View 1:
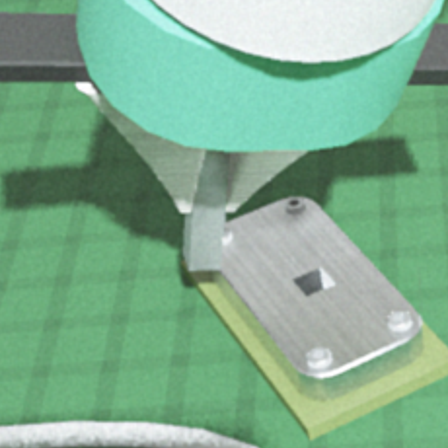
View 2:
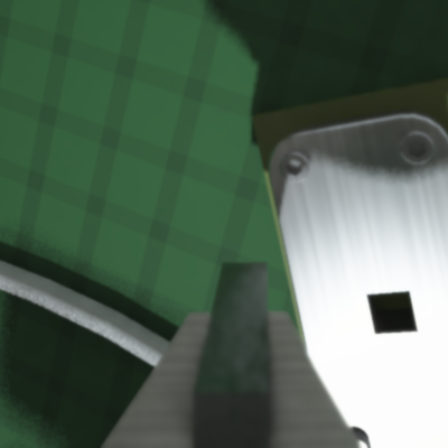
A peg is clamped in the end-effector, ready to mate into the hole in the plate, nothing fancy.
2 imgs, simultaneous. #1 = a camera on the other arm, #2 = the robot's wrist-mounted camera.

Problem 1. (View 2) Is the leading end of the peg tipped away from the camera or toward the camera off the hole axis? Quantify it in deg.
Away, 7°
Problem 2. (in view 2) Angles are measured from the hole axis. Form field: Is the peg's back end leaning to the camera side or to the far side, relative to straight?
The back end leans 7° to the camera side.
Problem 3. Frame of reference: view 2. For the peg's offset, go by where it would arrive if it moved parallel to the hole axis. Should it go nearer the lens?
No
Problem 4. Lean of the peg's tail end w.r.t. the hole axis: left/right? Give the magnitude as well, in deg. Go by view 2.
Right, 14°
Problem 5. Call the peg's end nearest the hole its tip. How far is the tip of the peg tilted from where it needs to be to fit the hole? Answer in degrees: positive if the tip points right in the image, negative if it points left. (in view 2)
-14°
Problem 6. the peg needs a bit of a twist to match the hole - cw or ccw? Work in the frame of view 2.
ccw
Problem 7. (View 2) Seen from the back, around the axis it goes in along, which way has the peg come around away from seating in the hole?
Clockwise
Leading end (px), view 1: (202, 261)
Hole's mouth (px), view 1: (313, 281)
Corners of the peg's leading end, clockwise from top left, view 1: (183, 253), (214, 252), (221, 269), (189, 270)
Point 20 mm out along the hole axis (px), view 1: (301, 213)
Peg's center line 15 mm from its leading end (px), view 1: (205, 204)
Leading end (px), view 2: (245, 284)
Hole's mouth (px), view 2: (391, 312)
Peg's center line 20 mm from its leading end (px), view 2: (237, 359)
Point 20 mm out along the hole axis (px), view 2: (391, 398)
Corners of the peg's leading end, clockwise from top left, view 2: (222, 262), (267, 262), (267, 305), (222, 306)
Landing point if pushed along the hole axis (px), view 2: (260, 260)
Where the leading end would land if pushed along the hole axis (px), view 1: (209, 290)
